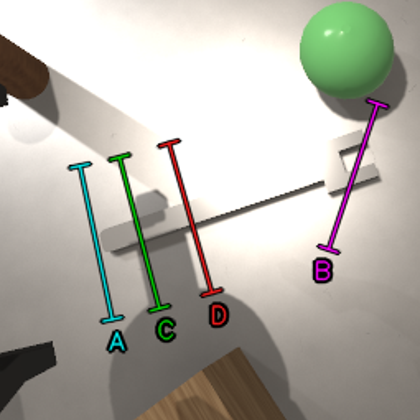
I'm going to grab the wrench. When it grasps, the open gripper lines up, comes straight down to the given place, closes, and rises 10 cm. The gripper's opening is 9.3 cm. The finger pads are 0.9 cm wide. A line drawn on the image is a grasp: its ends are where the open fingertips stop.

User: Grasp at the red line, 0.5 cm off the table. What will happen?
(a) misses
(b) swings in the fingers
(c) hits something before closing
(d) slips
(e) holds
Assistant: e
